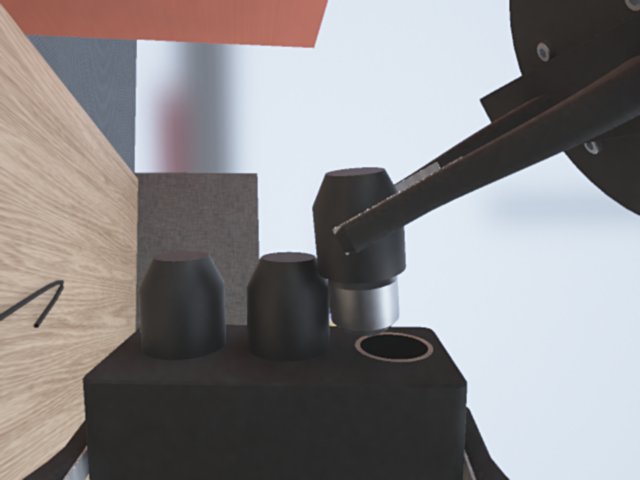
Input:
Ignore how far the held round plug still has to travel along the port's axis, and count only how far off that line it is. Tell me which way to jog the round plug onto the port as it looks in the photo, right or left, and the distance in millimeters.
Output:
Right, 6.7 millimeters
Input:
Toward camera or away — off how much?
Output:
4.5 mm toward the camera.
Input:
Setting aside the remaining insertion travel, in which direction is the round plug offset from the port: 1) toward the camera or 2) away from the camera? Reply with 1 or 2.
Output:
1
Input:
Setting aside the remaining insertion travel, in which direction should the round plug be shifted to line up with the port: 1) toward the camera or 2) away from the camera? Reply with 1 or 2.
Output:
2
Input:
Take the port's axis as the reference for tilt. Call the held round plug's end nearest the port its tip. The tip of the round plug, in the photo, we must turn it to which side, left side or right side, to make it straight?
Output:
left
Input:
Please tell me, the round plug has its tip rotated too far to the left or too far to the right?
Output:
Too far to the right.
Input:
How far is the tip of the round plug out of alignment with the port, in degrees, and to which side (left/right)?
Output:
4 degrees, right
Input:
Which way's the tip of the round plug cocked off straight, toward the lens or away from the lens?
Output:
Away
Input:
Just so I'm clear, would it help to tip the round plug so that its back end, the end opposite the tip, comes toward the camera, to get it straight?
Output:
No
